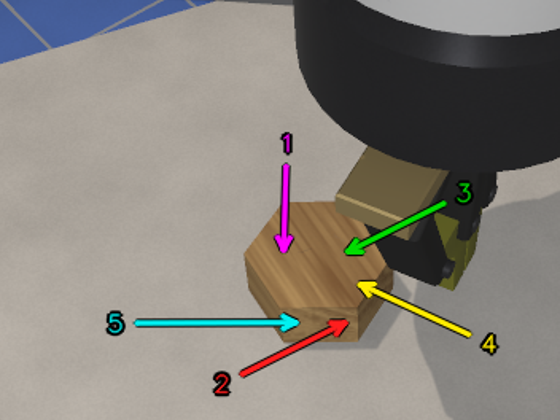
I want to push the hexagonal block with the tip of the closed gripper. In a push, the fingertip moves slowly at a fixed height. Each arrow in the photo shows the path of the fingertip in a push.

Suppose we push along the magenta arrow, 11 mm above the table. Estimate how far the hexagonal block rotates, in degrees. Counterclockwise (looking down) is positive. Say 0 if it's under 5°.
40
